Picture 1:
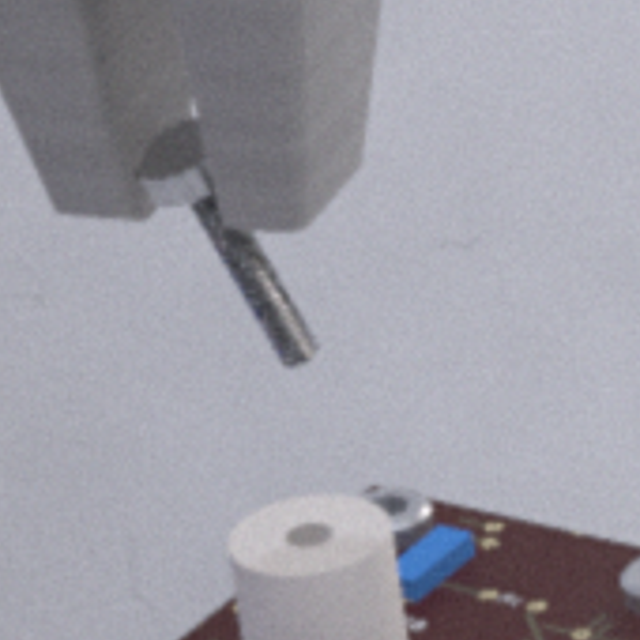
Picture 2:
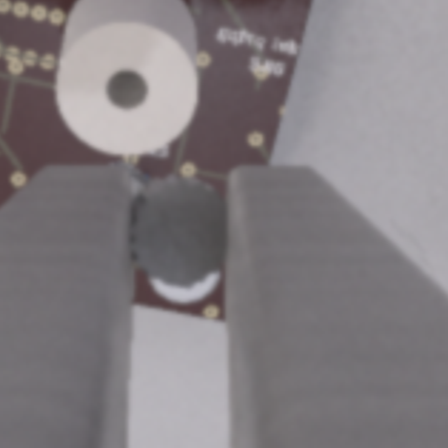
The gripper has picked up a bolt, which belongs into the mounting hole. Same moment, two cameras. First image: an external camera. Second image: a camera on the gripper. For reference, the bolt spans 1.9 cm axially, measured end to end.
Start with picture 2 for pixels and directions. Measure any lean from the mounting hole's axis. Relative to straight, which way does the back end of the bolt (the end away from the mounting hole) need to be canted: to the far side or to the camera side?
Far side

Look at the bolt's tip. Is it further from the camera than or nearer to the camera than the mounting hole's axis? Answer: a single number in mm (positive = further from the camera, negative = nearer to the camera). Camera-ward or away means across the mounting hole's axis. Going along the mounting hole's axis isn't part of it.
2

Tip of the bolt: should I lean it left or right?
Right.
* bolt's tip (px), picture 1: (300, 355)
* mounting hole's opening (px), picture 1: (309, 534)
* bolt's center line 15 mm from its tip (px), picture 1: (206, 194)
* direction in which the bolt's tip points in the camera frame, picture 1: [0.38, 0.75, 0.54]
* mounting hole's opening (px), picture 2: (126, 89)
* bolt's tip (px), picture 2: (119, 180)
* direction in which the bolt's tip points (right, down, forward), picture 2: [-0.27, -0.22, 0.94]
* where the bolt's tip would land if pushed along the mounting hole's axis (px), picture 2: (124, 115)
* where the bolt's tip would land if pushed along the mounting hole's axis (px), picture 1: (325, 519)
